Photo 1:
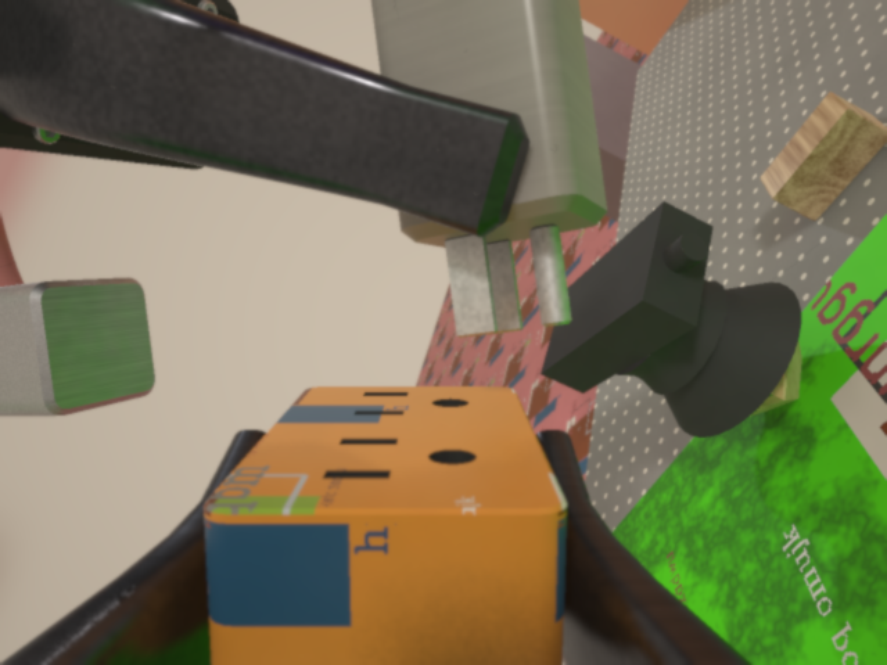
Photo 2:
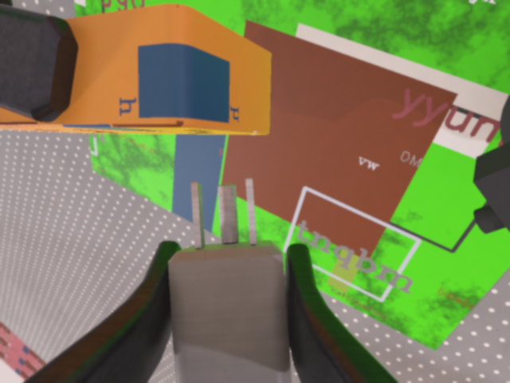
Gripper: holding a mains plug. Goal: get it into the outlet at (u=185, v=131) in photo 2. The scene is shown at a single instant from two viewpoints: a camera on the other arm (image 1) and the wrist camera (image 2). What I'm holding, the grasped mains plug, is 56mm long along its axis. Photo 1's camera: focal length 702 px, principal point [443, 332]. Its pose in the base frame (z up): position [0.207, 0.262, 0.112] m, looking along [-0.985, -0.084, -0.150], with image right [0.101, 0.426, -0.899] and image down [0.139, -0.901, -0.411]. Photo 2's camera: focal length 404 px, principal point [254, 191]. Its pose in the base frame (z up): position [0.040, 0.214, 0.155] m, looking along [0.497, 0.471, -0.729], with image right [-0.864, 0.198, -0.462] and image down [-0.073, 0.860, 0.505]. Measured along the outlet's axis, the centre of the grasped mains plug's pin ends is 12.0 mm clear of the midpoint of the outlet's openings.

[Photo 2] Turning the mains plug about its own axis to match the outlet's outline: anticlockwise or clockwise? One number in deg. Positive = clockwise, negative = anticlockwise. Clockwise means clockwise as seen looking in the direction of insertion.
-24
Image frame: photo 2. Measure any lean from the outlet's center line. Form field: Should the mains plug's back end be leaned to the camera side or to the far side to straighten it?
The back end should be leaned 11° to the far side.
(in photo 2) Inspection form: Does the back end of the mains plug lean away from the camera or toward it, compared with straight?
The back end leans 11° toward the camera.
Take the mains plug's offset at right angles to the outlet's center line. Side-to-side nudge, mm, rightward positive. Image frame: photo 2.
-8.9 mm
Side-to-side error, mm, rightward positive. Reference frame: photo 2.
8.9 mm
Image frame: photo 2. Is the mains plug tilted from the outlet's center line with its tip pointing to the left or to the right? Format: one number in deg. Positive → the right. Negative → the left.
-4
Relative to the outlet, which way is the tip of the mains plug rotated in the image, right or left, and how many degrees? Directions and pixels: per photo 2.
Left, 4 degrees
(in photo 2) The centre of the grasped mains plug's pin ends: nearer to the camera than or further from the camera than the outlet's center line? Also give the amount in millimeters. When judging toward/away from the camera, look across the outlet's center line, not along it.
Further, 14.8 mm
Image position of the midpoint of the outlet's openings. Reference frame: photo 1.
[414, 402]
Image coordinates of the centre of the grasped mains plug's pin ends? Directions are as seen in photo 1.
[521, 330]
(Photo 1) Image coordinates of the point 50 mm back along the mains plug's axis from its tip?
[481, 23]
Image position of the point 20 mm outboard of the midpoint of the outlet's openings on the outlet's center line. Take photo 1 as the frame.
[413, 280]
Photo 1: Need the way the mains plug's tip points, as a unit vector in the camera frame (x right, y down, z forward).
[0.13, 0.99, -0.02]
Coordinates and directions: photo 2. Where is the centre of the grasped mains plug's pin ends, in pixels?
[224, 182]
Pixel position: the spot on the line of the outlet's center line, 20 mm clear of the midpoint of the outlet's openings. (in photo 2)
[185, 225]
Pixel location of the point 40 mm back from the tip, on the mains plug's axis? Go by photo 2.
[235, 345]
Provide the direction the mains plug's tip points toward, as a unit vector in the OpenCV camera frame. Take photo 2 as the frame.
[-0.07, -1.00, 0.07]
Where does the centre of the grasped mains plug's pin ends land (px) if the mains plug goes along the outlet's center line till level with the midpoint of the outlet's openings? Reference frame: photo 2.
[225, 134]
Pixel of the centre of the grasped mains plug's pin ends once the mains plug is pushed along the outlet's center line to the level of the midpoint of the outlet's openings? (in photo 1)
[520, 402]
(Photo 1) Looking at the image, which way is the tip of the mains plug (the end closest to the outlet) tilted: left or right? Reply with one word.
right
